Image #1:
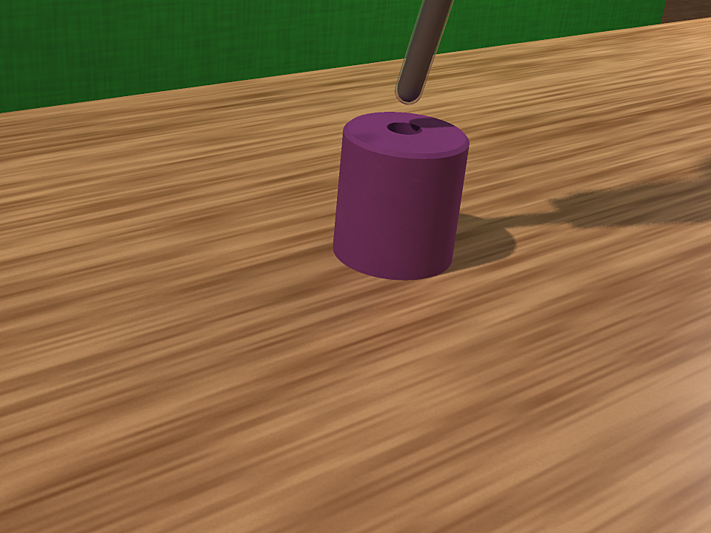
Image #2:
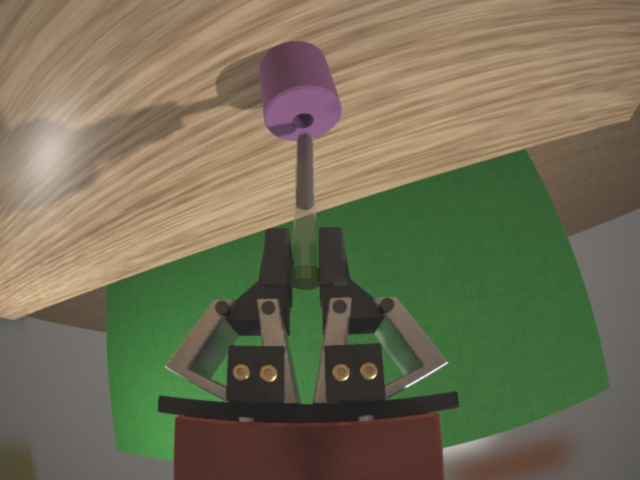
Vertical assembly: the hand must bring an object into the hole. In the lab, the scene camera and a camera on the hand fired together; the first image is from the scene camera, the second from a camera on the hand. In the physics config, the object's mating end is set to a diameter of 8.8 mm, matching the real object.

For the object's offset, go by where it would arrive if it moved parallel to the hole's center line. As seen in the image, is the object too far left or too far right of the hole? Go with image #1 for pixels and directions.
Too far left
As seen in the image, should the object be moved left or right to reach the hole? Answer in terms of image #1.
Right
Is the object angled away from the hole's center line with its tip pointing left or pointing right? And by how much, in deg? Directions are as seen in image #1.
left, 10.9°
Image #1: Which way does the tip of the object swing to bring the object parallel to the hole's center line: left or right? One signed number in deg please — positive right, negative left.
10.9
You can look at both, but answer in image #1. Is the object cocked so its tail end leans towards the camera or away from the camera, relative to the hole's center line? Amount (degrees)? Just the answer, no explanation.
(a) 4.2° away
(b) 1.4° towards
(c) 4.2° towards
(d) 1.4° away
c
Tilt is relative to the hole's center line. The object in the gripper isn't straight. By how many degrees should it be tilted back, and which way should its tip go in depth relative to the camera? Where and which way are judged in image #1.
4.2°, tip toward the camera
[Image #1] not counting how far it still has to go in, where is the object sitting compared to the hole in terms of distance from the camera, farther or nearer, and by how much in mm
farther, 2 mm
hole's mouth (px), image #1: (404, 128)
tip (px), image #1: (404, 102)
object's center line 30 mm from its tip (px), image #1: (434, 13)
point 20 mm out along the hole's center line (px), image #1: (411, 66)
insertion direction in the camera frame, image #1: [-0.09, 0.89, 0.45]
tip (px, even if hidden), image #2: (305, 135)
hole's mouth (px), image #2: (303, 121)
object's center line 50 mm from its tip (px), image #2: (304, 215)
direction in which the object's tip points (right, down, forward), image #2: [-0.03, -0.85, 0.52]
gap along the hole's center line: 0.7 cm
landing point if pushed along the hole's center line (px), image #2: (302, 124)
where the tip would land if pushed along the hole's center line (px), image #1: (401, 125)
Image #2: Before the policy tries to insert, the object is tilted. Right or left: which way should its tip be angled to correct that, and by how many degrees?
Left, 7.5 degrees
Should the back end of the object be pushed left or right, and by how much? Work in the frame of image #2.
Right, 7.5°
